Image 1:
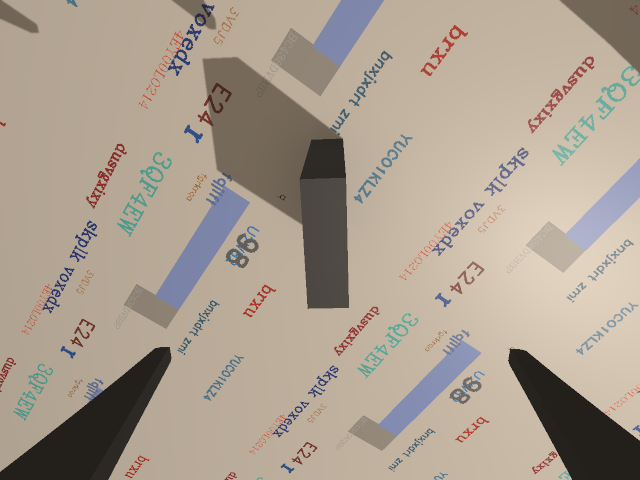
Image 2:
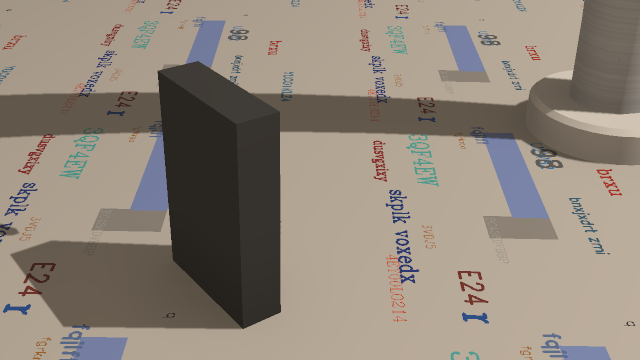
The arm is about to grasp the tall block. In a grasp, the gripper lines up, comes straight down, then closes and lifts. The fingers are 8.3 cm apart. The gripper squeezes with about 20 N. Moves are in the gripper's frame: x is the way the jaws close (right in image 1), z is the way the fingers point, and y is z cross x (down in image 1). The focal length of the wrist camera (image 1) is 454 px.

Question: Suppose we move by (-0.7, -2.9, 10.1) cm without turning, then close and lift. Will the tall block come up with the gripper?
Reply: No.

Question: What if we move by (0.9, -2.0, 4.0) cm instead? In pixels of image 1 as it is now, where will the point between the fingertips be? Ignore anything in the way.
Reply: (367, 222)

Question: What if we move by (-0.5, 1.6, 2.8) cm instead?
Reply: (321, 341)

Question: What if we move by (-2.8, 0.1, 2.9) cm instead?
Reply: (246, 298)

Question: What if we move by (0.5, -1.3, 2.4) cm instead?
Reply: (356, 265)

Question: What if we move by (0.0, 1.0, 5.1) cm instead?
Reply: (337, 291)

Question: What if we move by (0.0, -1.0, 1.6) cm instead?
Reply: (337, 288)

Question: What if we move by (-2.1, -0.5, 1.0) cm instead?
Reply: (259, 315)

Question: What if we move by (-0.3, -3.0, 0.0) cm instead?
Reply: (322, 240)
